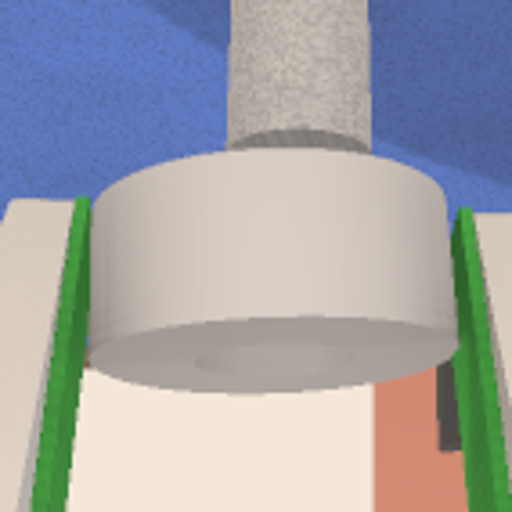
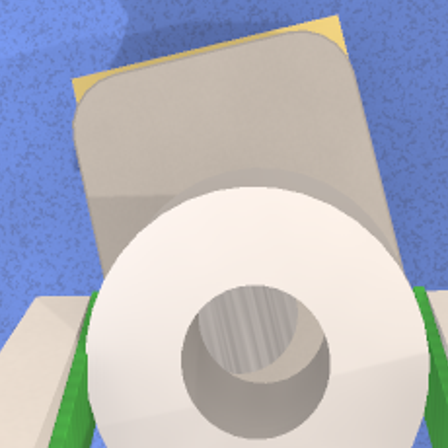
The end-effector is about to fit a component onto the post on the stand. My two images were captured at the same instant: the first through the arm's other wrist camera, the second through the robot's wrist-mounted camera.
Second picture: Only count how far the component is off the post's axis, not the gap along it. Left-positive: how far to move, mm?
2.9 mm

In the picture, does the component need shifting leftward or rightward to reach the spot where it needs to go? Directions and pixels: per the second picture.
It needs shifting leftward.

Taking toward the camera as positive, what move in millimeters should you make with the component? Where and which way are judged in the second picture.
-1.3 mm

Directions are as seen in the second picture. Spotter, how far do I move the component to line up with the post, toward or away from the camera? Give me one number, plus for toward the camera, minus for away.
-1.3 mm
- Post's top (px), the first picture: (298, 157)
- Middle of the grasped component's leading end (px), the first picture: (268, 214)
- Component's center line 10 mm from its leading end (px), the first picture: (272, 308)
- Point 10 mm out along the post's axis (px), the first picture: (297, 249)
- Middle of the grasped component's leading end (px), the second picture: (262, 317)
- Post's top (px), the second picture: (239, 313)
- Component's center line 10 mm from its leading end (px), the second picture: (258, 344)
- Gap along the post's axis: 5.9 mm
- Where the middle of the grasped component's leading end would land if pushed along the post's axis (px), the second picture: (261, 303)
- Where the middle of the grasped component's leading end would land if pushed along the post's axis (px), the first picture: (269, 161)
